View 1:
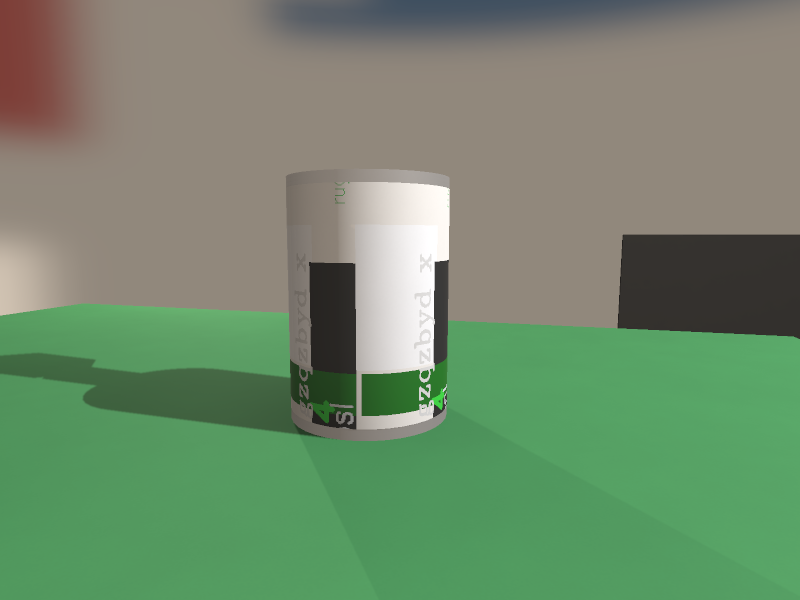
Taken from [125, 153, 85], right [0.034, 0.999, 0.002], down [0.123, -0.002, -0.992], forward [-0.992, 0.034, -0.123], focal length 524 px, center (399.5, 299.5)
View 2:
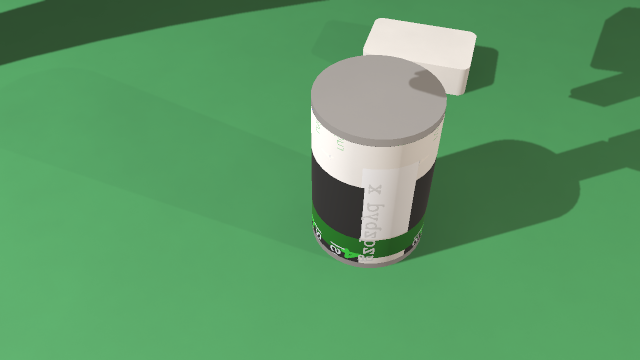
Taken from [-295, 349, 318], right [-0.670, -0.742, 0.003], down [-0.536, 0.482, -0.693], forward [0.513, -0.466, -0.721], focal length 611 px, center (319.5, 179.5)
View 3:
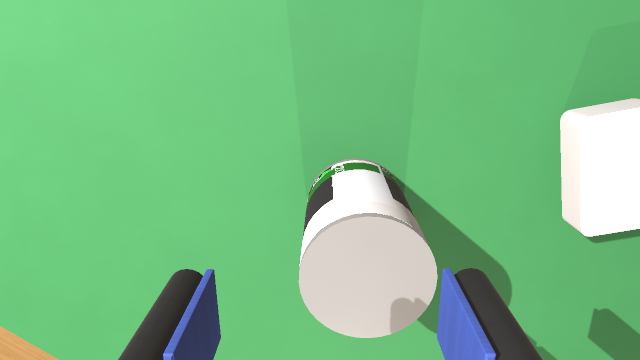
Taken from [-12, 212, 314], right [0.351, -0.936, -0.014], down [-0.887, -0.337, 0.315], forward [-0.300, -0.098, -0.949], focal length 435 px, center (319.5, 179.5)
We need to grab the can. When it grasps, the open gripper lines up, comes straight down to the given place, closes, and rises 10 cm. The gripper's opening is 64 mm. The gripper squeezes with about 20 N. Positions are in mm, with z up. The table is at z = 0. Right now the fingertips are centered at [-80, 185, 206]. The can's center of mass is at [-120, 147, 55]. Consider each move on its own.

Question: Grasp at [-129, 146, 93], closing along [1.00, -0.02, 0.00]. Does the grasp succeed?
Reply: No.

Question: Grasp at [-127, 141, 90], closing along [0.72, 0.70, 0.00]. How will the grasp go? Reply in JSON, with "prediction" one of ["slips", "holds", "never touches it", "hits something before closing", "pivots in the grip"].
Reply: {"prediction": "hits something before closing"}

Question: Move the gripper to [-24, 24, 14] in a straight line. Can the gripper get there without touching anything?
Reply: No
